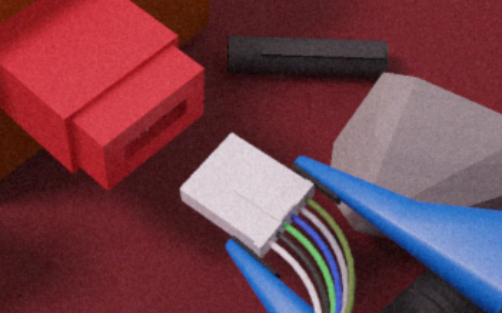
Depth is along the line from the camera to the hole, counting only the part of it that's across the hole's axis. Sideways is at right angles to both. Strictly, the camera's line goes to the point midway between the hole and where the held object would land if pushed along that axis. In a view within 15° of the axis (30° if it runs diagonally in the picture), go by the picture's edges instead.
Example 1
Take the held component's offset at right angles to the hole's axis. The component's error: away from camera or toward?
Away from the camera.
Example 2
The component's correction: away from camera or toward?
Toward the camera.
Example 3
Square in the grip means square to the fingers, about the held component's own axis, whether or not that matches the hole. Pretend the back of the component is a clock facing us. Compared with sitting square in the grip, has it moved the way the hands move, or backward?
It has moved the way the hands move, 17°.
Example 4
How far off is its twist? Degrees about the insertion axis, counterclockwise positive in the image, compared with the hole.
+5
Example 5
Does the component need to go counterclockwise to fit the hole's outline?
No
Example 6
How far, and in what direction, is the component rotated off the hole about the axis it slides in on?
5 degrees counterclockwise
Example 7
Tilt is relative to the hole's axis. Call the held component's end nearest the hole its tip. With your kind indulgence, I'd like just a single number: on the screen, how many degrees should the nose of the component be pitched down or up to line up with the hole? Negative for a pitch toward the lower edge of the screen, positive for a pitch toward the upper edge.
+5°
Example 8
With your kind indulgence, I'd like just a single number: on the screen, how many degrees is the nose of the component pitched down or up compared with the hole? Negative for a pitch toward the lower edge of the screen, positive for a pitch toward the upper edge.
-5°
